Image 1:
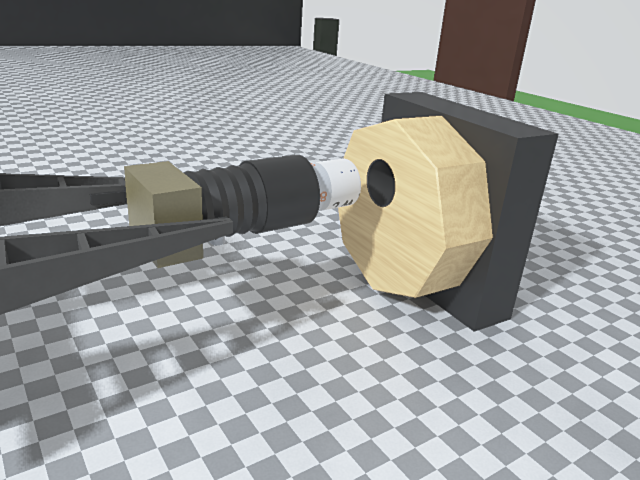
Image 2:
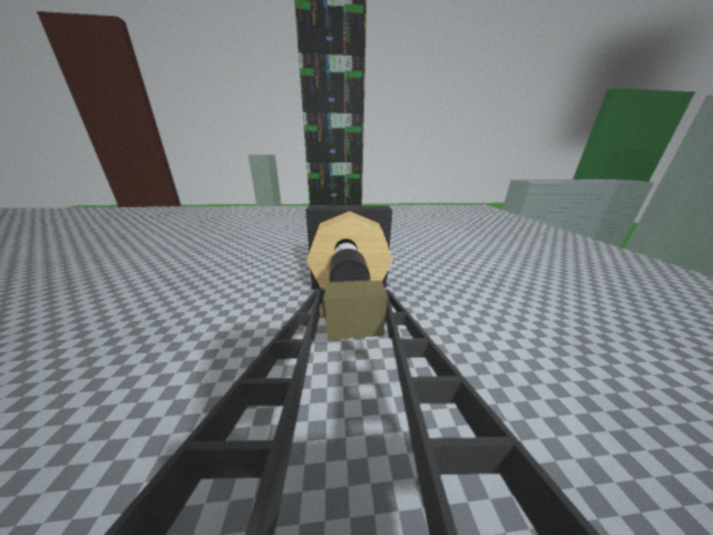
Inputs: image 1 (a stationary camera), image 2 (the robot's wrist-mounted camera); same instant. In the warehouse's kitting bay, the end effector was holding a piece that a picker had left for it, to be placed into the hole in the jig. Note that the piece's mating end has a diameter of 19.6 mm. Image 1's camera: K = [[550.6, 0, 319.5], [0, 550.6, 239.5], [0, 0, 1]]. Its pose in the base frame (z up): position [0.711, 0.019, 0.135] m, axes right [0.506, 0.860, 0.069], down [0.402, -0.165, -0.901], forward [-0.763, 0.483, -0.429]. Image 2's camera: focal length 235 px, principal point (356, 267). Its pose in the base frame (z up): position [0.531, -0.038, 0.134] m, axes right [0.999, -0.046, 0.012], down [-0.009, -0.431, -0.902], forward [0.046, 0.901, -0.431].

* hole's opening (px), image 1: (380, 183)
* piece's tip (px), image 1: (347, 181)
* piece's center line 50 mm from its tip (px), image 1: (238, 199)
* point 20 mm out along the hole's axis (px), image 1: (341, 188)
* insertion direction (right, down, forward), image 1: [0.86, -0.16, 0.48]
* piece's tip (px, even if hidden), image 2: (346, 254)
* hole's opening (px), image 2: (345, 249)
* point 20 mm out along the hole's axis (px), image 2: (346, 258)
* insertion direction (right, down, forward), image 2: [-0.05, -0.43, 0.90]
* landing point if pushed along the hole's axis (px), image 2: (345, 246)
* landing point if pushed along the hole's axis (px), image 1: (381, 177)
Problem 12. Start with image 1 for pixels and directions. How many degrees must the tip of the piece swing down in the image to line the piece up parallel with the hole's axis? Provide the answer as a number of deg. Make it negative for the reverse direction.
1
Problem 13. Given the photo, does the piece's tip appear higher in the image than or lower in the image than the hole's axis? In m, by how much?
higher, 0.0025 m
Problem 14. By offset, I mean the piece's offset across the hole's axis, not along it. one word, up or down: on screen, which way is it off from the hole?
up
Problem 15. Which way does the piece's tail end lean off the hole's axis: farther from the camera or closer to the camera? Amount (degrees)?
closer, 3°
